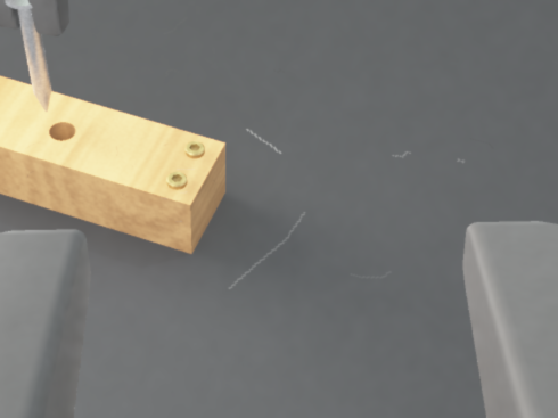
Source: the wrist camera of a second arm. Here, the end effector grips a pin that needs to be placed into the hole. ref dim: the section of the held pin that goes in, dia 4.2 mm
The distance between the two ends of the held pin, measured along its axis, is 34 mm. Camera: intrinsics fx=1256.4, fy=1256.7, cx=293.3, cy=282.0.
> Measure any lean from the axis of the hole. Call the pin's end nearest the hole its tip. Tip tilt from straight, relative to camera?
3° toward the camera.

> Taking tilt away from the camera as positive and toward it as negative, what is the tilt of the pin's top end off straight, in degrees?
+3°

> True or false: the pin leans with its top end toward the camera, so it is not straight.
False

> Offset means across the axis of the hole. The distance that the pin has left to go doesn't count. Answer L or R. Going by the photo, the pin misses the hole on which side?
L

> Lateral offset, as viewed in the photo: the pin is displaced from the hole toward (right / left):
Left

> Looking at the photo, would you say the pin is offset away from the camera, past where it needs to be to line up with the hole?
Yes

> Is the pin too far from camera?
Yes

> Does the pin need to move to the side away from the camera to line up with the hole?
No
